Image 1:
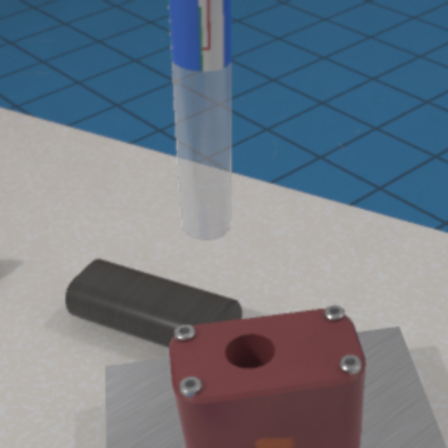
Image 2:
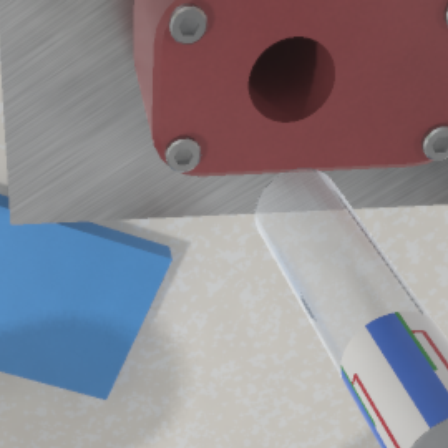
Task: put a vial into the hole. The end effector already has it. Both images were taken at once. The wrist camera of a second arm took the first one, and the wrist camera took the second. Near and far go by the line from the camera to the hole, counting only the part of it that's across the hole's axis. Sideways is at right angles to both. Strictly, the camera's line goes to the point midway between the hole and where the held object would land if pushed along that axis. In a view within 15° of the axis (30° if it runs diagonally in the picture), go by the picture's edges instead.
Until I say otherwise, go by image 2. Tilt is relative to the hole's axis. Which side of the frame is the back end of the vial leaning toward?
Right
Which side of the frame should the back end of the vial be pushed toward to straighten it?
Left
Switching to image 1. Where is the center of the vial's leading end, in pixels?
(206, 227)
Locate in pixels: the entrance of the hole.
(250, 351)
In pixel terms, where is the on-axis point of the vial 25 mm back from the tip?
(203, 130)
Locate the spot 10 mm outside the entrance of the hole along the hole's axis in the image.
(247, 325)
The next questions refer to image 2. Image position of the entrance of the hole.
(291, 80)
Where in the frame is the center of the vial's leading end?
(294, 205)
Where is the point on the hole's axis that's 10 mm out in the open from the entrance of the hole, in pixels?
(303, 103)
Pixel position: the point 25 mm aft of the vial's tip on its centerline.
(350, 292)
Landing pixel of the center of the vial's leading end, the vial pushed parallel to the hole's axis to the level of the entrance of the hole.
(245, 88)
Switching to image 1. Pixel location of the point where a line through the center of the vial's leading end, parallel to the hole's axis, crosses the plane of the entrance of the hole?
(223, 356)
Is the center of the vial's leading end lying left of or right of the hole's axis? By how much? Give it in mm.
8.0 mm left
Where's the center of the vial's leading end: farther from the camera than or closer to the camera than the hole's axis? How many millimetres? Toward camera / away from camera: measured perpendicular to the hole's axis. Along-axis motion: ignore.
1.3 mm closer
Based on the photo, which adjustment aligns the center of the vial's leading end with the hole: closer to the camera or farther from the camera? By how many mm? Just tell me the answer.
1.3 mm farther
